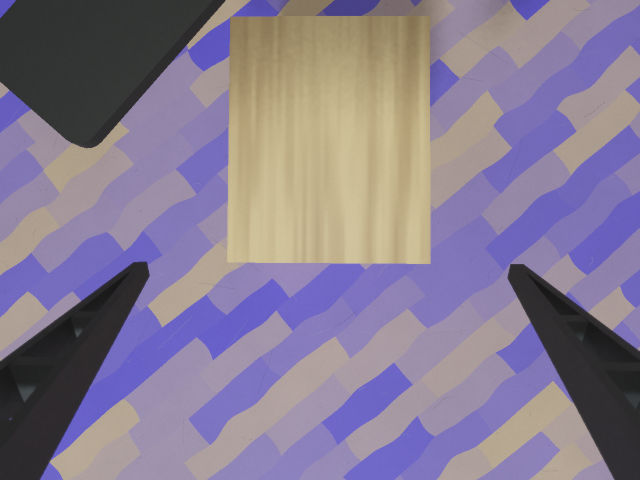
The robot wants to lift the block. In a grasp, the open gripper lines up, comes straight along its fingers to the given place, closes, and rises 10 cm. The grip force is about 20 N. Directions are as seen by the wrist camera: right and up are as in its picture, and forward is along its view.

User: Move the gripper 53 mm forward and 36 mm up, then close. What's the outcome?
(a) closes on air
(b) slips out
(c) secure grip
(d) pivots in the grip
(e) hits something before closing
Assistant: c

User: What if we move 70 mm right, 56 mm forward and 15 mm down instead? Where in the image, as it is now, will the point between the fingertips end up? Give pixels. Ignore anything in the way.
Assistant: [502, 298]
